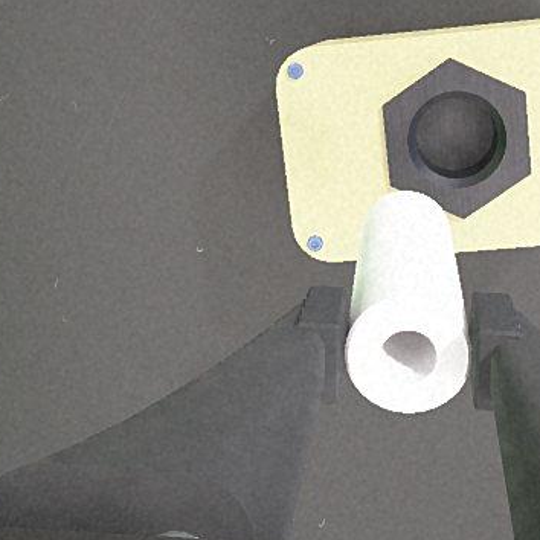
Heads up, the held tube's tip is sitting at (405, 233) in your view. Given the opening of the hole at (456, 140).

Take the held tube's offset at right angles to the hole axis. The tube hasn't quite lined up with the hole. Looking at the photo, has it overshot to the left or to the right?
It has overshot to the left.
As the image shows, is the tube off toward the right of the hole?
No
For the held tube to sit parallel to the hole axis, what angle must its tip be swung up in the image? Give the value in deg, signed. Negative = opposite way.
-3
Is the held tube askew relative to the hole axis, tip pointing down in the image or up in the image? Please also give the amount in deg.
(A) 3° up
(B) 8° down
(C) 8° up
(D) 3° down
A
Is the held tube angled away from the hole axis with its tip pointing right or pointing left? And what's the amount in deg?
Left, 1°
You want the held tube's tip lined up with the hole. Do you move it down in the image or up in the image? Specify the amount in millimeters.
Up, 16.5 mm
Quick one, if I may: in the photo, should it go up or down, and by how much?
Up, 16.5 mm
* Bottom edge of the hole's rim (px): (456, 180)
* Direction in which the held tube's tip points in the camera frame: [0.04, -0.21, 0.98]
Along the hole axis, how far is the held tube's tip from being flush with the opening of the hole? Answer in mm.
Can't tell exactly from nearly end-on: about 10 to 31 mm. A side view would settle it.
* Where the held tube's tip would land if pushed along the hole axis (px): (406, 203)
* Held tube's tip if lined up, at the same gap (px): (462, 160)
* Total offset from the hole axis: 20.6 mm
